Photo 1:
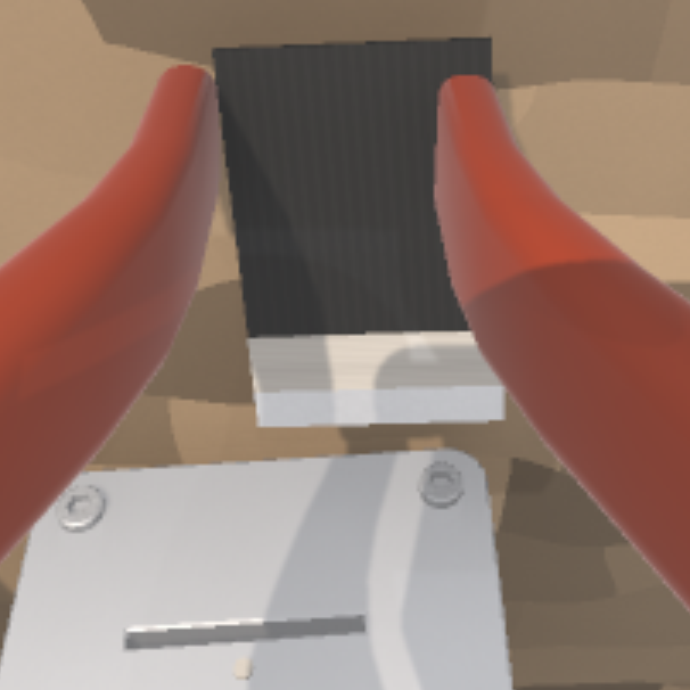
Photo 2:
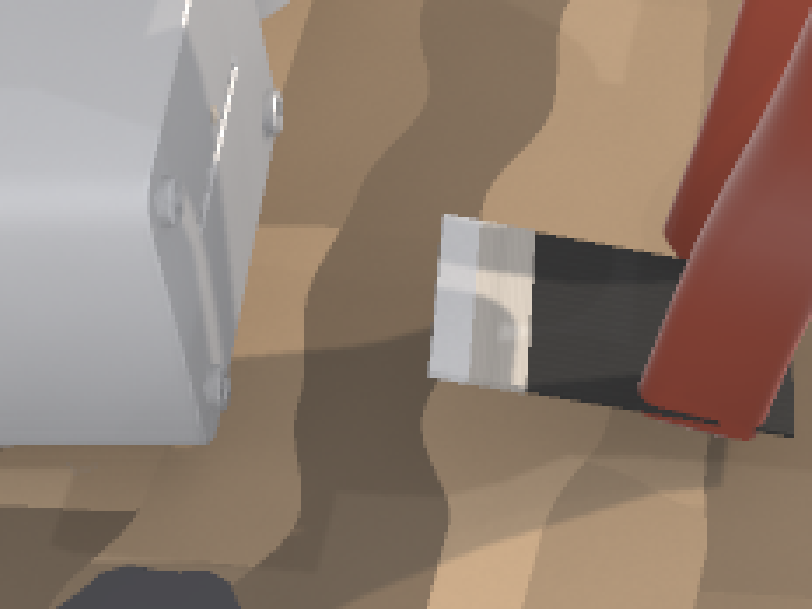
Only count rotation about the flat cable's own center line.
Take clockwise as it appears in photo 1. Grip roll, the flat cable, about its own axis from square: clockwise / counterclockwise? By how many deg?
6° clockwise
